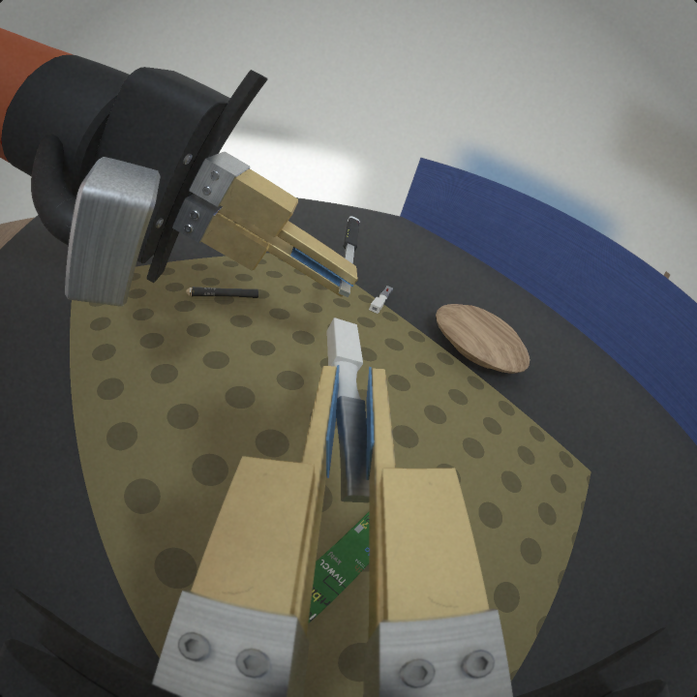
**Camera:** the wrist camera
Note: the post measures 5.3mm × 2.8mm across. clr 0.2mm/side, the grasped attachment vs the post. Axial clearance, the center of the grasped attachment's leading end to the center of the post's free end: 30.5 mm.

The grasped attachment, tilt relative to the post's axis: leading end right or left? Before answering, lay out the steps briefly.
Leading end at (341, 327)
50 mm back along its center line: (353, 435)
If it were straight, that would be at (330, 430)
The difference has a component of 23.4 px right
At about 3.36 px/mm, that's 23.4 / 3.36 = 7.0 mm
Its rear end leans asin(7.0 / 50) = 8° that way, so its leading end points left
Answer: Left
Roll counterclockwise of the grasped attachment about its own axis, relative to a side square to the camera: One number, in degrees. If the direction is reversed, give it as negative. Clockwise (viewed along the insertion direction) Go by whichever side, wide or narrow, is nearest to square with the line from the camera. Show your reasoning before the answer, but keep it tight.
Across its leading end, its midline runs from (330, 324) to (353, 331)
Square to the camera, that would run from (329, 329) to (354, 326)
So it's rolled about 29° clockwise
Answer: -29
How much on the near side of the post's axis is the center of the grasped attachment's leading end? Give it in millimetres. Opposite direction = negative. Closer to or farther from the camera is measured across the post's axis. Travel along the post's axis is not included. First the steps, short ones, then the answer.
Leading end at (341, 327), post at (344, 293)
Gap along the axis ≈ 30.5 mm
Pushed straight on, it lands at (346, 290)
Its miss has a component of 2.8 px to the near side
Scale that way ≈ 1.74 px/mm
Offset = 2.8 / 1.74 = 1.6 mm
Answer: 1.6
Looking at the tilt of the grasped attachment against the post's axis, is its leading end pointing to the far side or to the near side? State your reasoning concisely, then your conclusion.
Leading end at (341, 327)
50 mm back along its center line: (353, 435)
If it were straight, that would be at (330, 430)
The difference has a component of 4.2 px to the far side
At about 1.82 px/mm, that's 4.2 / 1.82 = 2.3 mm
Its rear end leans asin(2.3 / 50) = 3° that way, so its leading end points to the near side
Answer: Near side
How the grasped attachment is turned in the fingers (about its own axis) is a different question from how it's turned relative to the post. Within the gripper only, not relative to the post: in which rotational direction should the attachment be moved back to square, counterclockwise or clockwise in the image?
Counterclockwise
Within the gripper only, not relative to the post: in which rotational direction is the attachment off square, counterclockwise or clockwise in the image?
Clockwise
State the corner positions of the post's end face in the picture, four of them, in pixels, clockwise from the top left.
(340, 289), (350, 293), (347, 297), (338, 293)
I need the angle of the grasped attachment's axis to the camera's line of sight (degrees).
41°
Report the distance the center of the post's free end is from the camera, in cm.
15.2 cm
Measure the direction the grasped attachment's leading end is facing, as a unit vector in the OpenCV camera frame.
[-0.08, -0.70, 0.71]
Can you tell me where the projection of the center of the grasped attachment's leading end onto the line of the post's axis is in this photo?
(339, 330)
